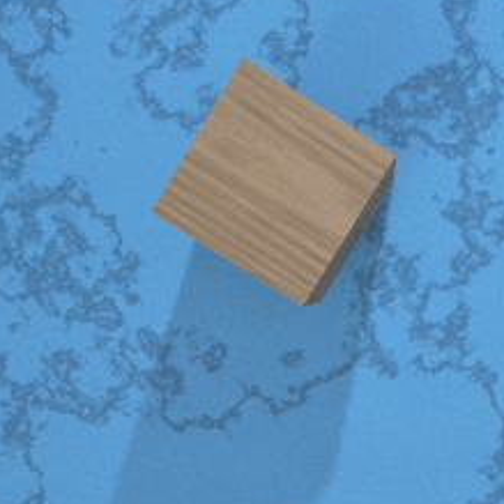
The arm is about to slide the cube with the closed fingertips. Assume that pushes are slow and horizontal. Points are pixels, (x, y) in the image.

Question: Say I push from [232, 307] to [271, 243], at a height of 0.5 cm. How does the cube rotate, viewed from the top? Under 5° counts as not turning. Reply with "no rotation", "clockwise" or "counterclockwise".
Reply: no rotation
